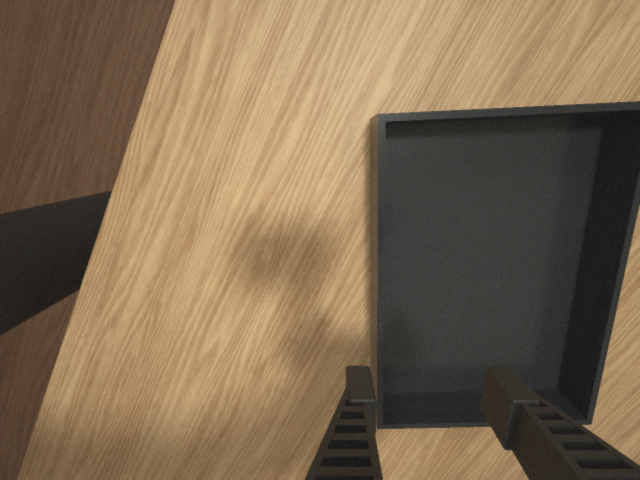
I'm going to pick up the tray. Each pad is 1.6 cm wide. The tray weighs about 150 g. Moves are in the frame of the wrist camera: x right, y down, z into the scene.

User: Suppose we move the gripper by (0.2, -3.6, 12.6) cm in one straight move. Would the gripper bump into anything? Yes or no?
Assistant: Yes

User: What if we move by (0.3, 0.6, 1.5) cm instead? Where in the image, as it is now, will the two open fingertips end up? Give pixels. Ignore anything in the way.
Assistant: (371, 385) and (471, 385)

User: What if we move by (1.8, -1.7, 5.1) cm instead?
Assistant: (390, 309) and (469, 309)
